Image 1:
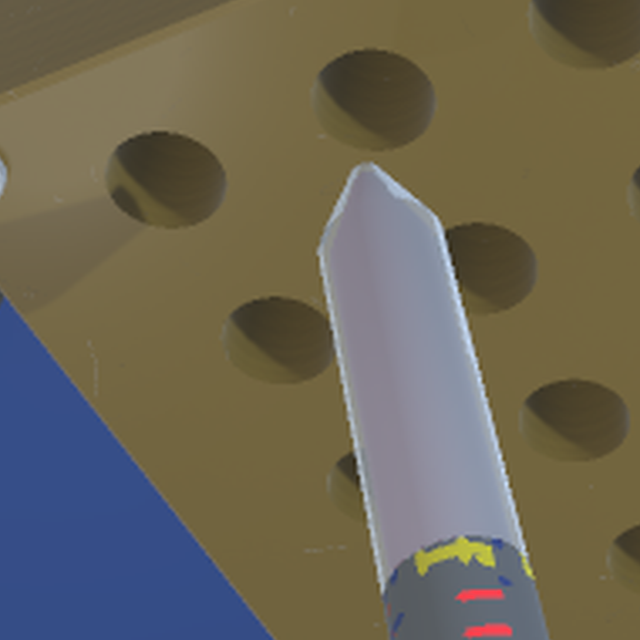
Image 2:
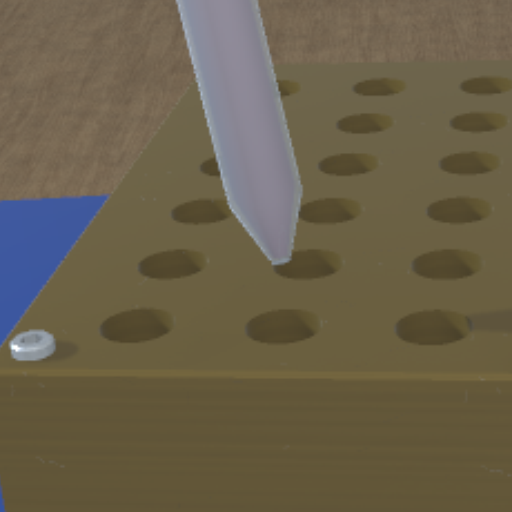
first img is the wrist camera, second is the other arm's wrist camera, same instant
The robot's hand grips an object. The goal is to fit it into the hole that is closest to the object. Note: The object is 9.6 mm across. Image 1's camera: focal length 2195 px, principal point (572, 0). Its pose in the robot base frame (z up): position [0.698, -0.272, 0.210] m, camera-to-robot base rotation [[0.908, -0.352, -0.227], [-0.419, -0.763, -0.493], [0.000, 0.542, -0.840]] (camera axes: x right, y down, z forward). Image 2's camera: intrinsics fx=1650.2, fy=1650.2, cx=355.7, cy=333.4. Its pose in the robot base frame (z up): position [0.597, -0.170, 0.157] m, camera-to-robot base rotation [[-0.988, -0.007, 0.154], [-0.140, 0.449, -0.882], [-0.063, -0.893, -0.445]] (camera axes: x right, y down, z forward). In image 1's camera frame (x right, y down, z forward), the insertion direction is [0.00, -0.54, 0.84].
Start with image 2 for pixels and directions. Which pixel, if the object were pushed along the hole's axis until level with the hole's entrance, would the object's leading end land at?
(287, 323)
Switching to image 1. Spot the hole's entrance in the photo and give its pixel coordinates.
(373, 100)
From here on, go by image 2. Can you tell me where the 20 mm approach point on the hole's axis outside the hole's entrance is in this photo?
(270, 184)
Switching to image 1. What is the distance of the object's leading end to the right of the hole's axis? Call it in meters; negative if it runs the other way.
0.0002
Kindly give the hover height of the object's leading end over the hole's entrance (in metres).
0.0090
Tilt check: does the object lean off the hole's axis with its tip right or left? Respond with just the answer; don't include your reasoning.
left
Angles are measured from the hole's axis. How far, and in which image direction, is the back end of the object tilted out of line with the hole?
13° to the right
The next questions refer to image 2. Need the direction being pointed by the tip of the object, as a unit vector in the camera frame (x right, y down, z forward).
[0.22, 0.93, 0.29]
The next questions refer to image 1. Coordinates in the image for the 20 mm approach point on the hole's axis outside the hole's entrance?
(353, 256)
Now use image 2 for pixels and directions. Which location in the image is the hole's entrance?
(283, 326)
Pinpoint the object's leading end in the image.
(281, 261)
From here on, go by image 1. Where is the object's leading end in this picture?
(365, 175)
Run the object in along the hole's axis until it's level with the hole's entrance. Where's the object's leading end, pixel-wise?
(374, 109)
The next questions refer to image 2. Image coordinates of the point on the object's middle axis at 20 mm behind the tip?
(244, 111)
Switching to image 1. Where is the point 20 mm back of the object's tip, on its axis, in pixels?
(404, 349)
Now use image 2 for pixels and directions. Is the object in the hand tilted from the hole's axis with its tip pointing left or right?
right
